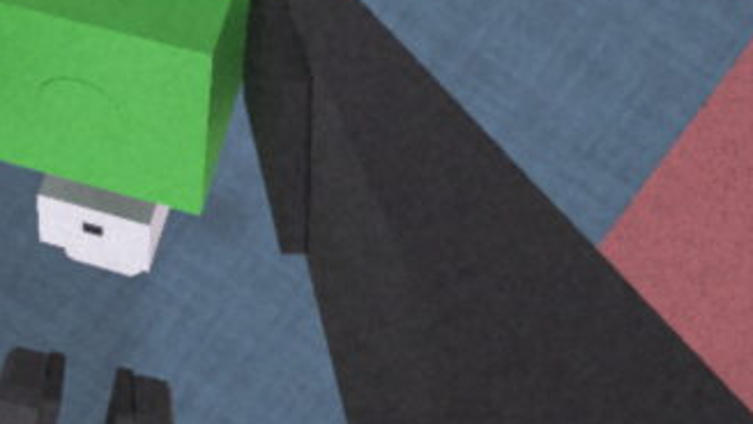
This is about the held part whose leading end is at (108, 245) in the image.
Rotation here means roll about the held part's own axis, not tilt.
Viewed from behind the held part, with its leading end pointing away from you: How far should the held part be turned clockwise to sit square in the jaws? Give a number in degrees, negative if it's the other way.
-18
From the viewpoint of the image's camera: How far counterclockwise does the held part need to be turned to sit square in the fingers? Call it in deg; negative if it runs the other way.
18
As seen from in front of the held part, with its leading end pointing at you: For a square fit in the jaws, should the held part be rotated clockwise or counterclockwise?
clockwise
